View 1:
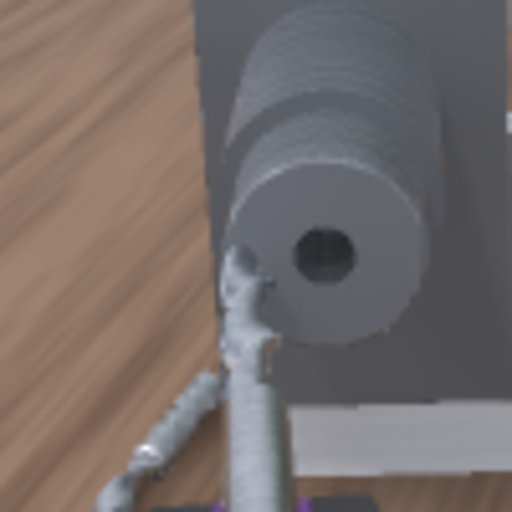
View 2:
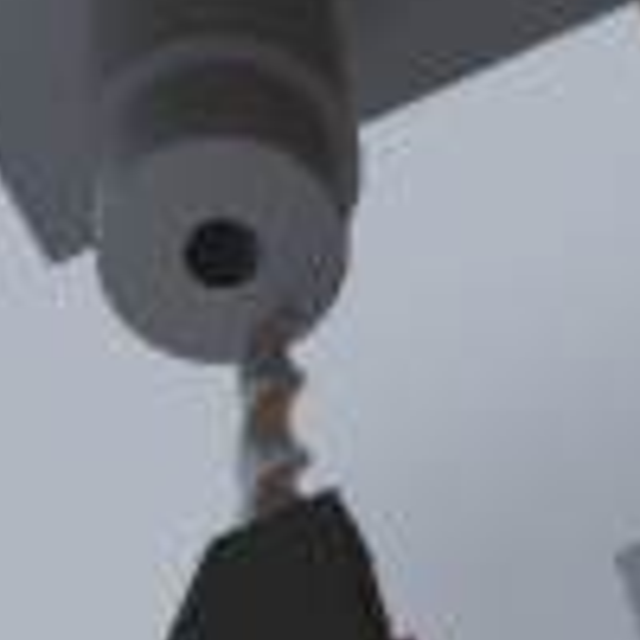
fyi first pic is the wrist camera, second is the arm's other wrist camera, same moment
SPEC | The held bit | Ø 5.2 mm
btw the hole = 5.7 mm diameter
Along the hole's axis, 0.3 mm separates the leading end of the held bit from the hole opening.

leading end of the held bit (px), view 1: (247, 267)
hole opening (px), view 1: (324, 256)
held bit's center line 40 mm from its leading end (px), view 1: (258, 463)
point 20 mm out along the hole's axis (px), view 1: (317, 342)
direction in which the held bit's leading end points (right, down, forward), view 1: [0.00, -0.35, 0.94]
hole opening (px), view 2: (222, 254)
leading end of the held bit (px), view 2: (272, 329)
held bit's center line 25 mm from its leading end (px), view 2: (274, 476)
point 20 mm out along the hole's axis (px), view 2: (229, 382)
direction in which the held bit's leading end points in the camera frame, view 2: [0.00, -0.35, 0.94]
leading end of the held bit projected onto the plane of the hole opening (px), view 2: (272, 328)
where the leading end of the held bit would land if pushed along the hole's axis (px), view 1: (248, 265)
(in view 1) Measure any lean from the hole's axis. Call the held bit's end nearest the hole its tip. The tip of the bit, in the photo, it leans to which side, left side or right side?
left
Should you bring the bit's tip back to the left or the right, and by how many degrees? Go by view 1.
The right, 5°
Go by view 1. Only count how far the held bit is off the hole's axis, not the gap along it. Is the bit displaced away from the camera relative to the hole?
Yes
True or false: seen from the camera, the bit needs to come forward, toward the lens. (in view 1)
True
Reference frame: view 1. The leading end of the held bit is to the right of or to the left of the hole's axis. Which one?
left
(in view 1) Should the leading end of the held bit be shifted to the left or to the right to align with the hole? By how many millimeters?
right, 6.8 mm
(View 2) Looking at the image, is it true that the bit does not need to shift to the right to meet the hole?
Yes
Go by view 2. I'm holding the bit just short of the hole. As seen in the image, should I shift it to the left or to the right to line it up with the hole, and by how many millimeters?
To the left, 3.2 mm
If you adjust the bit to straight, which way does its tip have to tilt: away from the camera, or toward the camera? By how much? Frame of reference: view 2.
Toward the camera, 5 degrees
